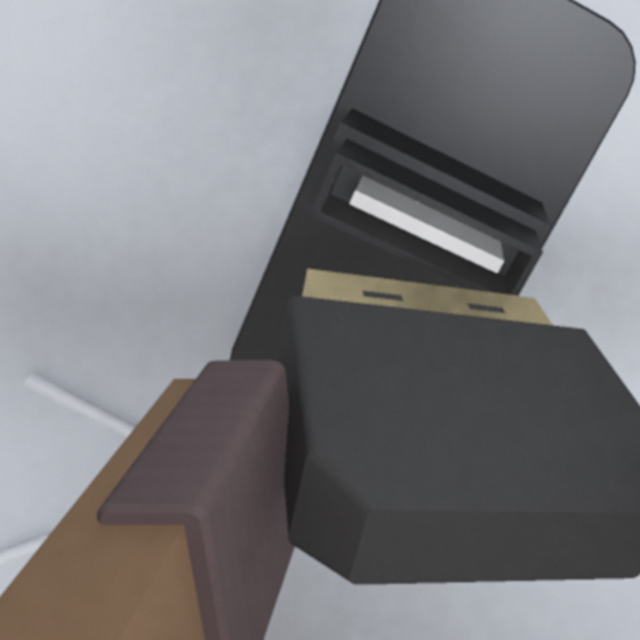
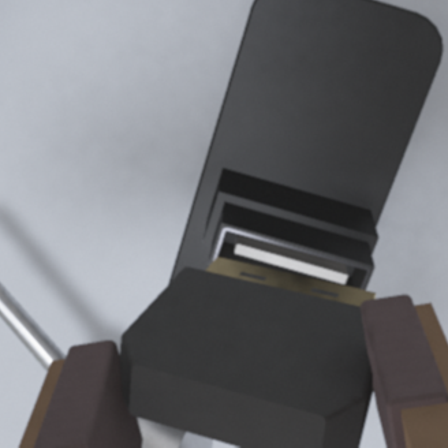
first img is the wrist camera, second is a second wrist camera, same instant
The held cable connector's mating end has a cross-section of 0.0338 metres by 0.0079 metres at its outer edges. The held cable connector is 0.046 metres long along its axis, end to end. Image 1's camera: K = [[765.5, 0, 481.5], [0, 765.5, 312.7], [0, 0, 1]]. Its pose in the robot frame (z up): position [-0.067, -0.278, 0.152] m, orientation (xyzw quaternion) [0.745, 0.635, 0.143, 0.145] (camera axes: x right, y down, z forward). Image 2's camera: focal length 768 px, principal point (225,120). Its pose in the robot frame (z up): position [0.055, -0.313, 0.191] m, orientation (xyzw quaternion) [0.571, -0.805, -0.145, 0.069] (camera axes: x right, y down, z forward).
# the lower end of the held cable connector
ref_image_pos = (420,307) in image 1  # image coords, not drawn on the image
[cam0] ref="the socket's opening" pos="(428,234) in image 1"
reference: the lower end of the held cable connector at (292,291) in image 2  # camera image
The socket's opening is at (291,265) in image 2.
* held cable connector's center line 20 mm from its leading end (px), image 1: (454,389)
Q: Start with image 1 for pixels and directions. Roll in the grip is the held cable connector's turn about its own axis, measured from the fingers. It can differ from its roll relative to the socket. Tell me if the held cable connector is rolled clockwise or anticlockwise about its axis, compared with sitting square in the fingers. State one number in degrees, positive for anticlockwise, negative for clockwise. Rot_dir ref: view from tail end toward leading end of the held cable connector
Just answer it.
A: -17
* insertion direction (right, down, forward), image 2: [0.05, -0.31, 0.95]
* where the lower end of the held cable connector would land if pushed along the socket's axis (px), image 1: (426,262)
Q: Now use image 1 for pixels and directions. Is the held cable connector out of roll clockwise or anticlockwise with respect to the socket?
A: anticlockwise
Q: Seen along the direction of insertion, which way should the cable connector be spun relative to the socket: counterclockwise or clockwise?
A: It should be spun clockwise.
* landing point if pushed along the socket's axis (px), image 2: (289,247)
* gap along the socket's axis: 19.4 mm
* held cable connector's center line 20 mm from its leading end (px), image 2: (266,336)
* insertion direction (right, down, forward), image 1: [-0.03, -0.40, 0.92]
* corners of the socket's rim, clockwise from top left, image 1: (340,164), (532,255), (508,298), (320,211)
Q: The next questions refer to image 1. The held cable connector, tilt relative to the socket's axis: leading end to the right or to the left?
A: left
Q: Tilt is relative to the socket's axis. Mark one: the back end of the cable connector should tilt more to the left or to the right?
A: left
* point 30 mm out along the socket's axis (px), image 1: (419,305)
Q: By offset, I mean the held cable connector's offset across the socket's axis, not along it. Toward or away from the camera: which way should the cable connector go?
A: Toward the camera
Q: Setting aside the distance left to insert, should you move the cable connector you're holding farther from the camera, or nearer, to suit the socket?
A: Nearer
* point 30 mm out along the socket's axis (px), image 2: (295,341)
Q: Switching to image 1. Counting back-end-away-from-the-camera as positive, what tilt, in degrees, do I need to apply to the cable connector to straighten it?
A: -6 degrees
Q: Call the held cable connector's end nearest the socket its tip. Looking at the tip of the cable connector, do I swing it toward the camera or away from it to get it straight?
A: Away
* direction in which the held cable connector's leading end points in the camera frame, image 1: [-0.27, -0.51, 0.82]
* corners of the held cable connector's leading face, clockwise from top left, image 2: (217,256), (376,292), (370,327), (214,290)
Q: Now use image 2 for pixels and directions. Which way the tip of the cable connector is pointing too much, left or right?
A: It points too much to the right.
